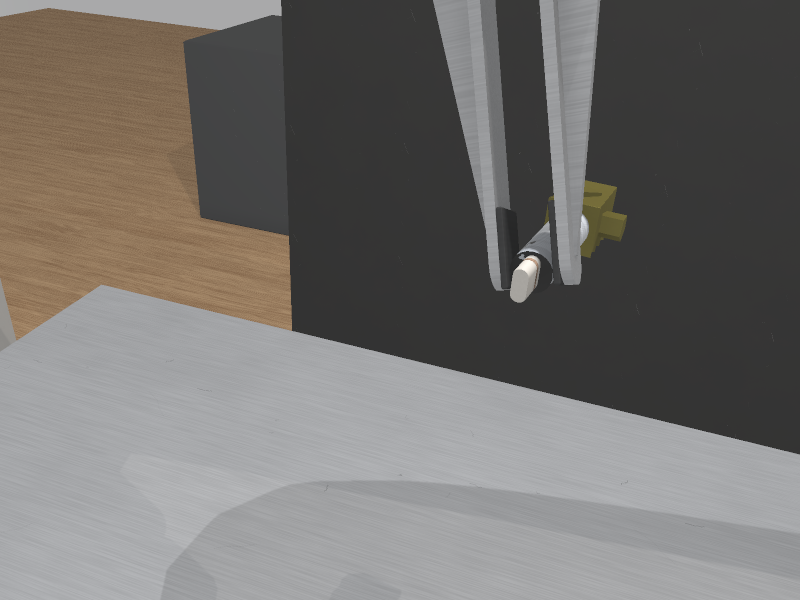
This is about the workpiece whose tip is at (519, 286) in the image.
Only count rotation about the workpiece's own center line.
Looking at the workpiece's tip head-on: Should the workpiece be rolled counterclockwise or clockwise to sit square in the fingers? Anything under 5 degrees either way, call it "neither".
Counterclockwise

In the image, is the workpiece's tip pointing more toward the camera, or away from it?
Toward

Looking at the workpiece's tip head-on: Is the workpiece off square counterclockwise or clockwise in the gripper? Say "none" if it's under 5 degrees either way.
Clockwise
